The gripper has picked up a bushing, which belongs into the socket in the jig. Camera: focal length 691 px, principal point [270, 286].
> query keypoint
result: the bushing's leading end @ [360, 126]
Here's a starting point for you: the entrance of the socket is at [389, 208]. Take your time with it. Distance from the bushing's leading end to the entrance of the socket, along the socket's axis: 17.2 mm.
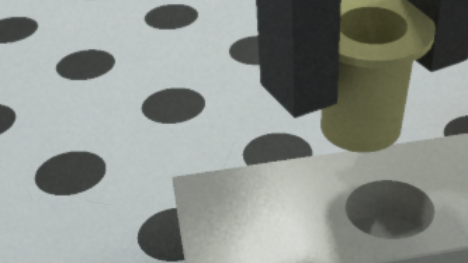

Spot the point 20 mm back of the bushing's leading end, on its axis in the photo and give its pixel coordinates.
[368, 62]
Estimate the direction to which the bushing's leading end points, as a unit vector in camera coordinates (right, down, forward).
[0.01, 0.63, 0.78]
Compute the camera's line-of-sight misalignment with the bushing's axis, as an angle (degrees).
52 degrees
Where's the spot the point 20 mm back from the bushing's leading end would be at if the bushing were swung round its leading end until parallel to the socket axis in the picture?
[365, 60]
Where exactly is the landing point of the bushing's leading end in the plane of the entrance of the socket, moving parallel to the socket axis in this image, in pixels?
[356, 175]
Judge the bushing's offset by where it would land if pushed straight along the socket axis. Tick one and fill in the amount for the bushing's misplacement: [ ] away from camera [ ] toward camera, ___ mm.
Away from camera, 13 mm
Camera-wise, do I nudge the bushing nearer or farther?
nearer
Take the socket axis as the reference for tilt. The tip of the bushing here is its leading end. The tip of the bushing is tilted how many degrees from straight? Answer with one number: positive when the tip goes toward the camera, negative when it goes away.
-3°
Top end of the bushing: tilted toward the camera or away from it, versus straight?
Toward
